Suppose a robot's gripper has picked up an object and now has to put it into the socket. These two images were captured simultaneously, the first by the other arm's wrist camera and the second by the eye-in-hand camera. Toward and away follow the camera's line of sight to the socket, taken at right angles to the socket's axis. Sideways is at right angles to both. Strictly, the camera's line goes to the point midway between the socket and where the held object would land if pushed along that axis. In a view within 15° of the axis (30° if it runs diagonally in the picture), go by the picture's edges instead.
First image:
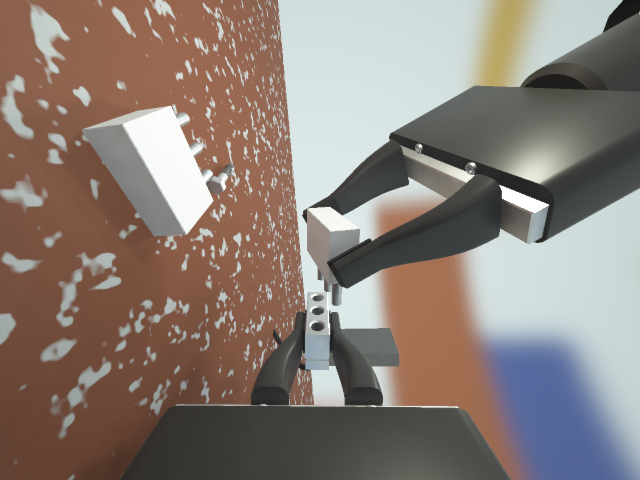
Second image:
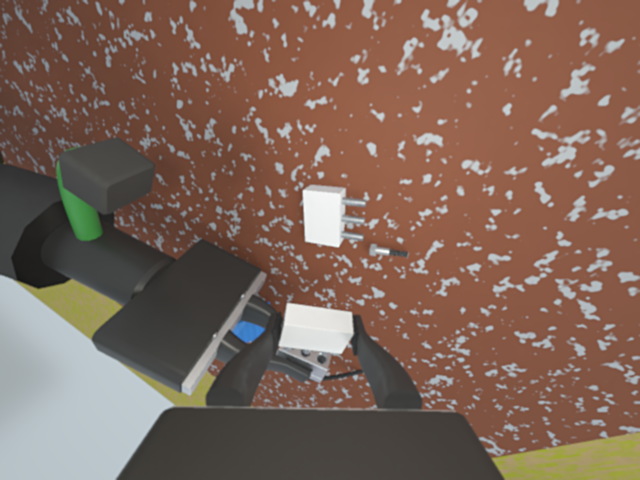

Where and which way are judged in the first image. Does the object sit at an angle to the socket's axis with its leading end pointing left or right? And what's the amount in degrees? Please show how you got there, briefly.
Leading end at [328, 289]
30 mm back along its center line: [329, 235]
If it were straight, that would be at [329, 235]
The difference has a component of 0.0 px left
At about 2.1 px/mm, that's 0.0 / 2.1 = 0.0 mm
Its back end leans asin(0.0 / 30) = 0° that way
Final answer: 0°
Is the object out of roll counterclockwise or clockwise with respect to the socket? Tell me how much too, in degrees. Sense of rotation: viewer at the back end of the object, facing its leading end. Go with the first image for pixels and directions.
17° counterclockwise
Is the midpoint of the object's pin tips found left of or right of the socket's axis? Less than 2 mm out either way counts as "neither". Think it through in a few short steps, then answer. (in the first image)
Leading end at [328, 289], socket at [317, 310]
Gap along the axis ≈ 13.2 mm
Pushed straight in, it lands at [327, 310]
Its miss has a component of 10.2 px right
Scale that way ≈ 1.84 px/mm
Offset = 10.2 / 1.84 = 5.5 mm
Final answer: Right
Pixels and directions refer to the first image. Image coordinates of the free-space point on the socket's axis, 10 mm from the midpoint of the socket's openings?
[317, 294]
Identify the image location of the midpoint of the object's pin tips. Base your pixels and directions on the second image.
[306, 350]
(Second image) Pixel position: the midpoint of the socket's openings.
[305, 351]
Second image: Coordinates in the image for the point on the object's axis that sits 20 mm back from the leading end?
[312, 335]
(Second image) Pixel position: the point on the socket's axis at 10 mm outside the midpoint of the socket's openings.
[308, 345]
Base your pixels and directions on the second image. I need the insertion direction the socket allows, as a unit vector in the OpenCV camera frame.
[-0.21, 0.73, 0.65]
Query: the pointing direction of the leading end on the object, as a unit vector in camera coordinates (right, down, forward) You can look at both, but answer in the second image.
[-0.21, 0.73, 0.65]
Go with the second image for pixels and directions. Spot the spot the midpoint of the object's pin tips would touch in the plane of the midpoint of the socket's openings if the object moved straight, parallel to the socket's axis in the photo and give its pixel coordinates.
[302, 359]
